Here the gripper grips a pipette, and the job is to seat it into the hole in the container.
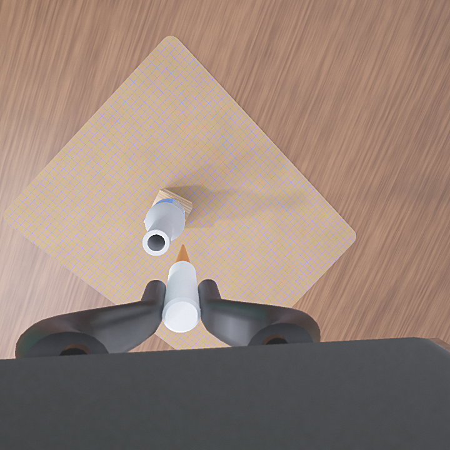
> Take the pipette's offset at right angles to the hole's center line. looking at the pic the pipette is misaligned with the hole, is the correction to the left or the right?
to the left
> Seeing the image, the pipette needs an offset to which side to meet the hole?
The left
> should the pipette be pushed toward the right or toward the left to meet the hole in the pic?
toward the left
